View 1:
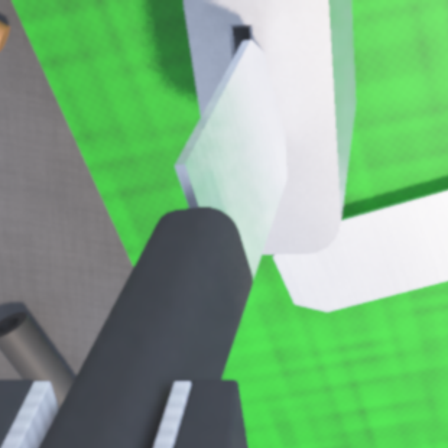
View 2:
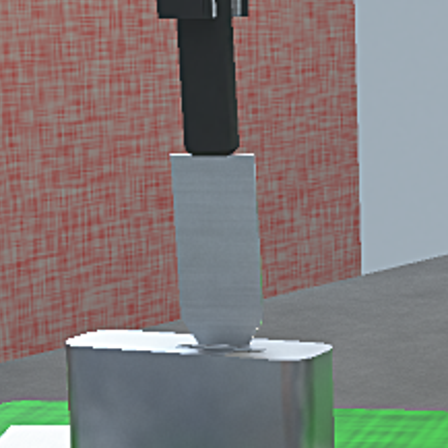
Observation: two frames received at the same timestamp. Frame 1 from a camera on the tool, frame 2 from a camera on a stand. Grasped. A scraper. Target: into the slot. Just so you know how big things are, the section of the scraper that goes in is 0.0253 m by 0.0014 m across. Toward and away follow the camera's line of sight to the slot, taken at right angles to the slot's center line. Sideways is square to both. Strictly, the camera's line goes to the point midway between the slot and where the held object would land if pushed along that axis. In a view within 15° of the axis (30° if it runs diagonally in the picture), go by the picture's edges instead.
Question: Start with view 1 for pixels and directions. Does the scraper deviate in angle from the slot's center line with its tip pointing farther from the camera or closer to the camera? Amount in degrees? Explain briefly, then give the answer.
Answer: If it were straight, the scraper would be seen about 22° from end-on
It's seen about 24° from end-on
Its rear end leans 24 - 22 = 2° farther from the camera, so its tip points closer to the camera
So: Closer, 2 degrees
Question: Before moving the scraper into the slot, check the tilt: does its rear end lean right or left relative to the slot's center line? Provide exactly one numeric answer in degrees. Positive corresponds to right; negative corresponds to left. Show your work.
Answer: Tip at (273, 96)
50 mm back along its center line: (217, 228)
If it were straight, that would be at (232, 228)
The difference has a component of 14.7 px left
At about 7.21 px/mm, that's 14.7 / 7.21 = 2.0 mm
Its rear end leans asin(2.0 / 50) = 2° that way, so its tip points right
So: -2
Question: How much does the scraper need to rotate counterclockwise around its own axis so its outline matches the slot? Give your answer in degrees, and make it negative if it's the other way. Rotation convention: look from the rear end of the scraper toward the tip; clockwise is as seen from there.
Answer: -9
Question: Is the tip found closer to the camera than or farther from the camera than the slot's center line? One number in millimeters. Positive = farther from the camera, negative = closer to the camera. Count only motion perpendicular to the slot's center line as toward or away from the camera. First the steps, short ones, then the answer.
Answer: View 1: tip at (273, 96), slot at (249, 103)
View 2: tip at (223, 344), slot at (220, 348)
Let g be the gap along the axis, d the offset away from view 1's camera, and s the offset to the right in view 1
s ≈ 3.6 mm
In view 1 it looks -2.9 mm out along the axis: 0.4 g + 0.92 d - 0.02 s = -2.9
In view 2 it looks 1.1 mm out along the axis: 0.98 g - 0.16 d + 0.12 s = 1.1
Solving: g = 0.2 mm, d = -3.1 mm
So: -3.1
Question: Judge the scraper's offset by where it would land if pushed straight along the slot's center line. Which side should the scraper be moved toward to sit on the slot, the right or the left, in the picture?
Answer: left
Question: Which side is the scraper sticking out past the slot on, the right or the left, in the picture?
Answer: right
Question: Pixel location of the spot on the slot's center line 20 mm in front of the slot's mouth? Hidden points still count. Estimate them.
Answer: (233, 149)
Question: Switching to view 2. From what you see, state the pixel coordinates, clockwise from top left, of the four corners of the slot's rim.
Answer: (177, 346), (183, 344), (264, 350), (258, 352)
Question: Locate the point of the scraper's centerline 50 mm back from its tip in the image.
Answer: (213, 175)
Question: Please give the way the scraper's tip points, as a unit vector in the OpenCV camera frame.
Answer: [0.03, 0.98, 0.20]
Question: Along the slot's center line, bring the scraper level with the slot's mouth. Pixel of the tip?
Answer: (223, 345)
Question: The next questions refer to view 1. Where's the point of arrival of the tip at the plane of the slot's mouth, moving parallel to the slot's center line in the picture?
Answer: (273, 95)
